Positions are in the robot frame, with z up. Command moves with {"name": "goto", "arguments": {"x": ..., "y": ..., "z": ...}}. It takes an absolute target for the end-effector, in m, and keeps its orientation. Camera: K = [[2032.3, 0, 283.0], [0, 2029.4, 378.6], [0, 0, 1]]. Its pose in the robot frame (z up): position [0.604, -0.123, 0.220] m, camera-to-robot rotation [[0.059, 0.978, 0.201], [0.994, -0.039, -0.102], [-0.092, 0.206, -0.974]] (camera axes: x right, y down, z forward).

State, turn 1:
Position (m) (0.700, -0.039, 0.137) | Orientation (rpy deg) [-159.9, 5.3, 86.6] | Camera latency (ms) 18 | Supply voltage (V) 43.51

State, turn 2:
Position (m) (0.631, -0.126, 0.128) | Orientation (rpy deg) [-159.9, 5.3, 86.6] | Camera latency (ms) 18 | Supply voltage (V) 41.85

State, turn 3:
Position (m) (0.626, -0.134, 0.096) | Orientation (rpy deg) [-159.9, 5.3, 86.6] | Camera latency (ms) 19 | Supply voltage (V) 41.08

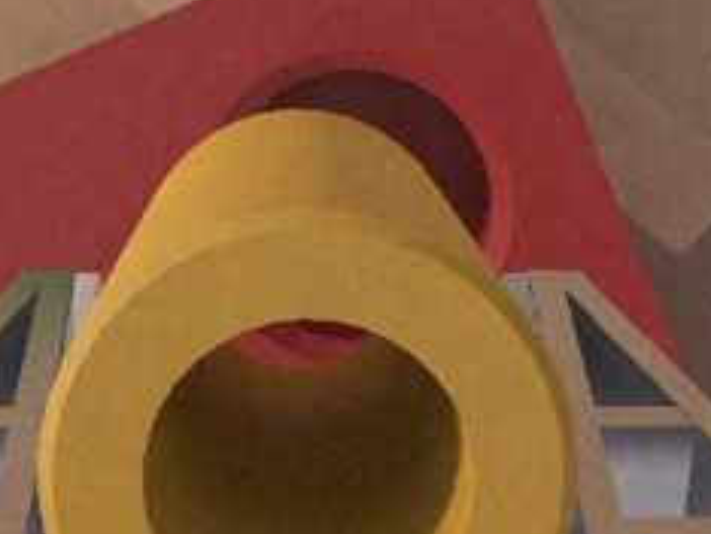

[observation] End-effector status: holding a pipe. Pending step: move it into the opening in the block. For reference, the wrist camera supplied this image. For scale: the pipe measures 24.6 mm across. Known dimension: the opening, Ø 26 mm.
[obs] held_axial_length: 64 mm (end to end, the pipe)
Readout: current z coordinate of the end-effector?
0.096

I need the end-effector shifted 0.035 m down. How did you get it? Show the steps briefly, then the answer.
Now at (0.626, -0.134, 0.096)
Move by (0.000, 0.000, -0.035)
x: 0.626 + 0.000 = 0.626
y: -0.134 + 0.000 = -0.134
z: 0.096 - 0.035 = 0.061
Answer: {"name": "goto", "arguments": {"x": 0.626, "y": -0.134, "z": 0.061}}

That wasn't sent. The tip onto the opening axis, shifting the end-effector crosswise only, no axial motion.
{"name": "goto", "arguments": {"x": 0.626, "y": -0.132, "z": 0.096}}
